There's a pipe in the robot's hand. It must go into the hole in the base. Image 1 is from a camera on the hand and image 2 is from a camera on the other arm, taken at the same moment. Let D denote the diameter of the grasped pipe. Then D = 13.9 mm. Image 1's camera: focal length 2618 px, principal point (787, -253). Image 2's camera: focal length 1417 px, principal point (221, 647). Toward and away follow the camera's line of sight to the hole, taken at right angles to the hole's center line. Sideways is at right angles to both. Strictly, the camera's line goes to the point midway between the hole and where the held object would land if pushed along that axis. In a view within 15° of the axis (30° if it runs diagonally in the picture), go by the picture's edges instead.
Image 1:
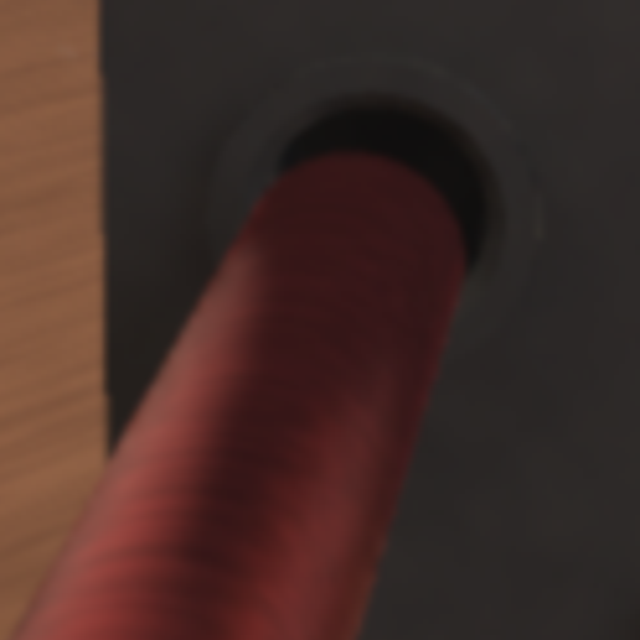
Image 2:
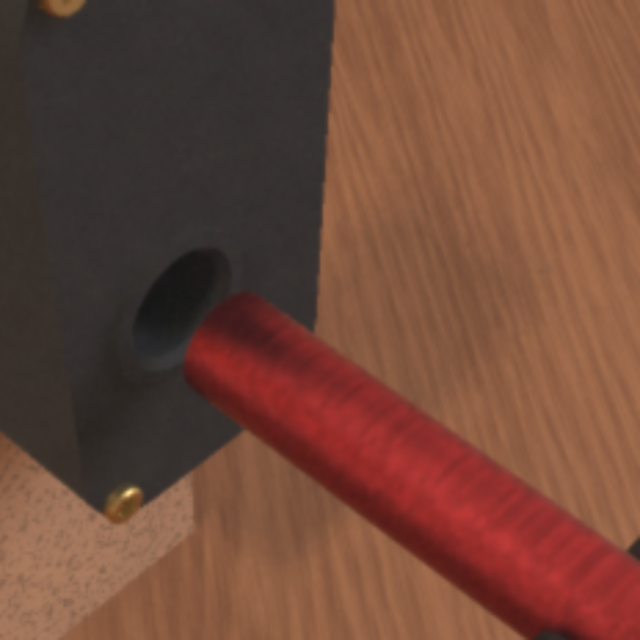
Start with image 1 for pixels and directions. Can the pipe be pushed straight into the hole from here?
Yes. It's lined up and straight, so push it straight in.
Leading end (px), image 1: (352, 261)
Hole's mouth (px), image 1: (372, 221)
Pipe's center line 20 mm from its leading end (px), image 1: (298, 388)
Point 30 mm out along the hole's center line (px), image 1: (294, 406)
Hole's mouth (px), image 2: (182, 310)
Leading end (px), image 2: (224, 342)
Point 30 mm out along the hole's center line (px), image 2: (361, 440)
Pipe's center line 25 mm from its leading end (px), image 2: (377, 452)
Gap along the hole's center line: 7.6 mm
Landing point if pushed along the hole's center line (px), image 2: (181, 311)
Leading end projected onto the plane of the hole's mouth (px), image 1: (370, 221)
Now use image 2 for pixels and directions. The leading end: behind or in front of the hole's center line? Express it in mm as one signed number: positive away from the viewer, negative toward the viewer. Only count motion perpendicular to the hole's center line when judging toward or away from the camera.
-0.1
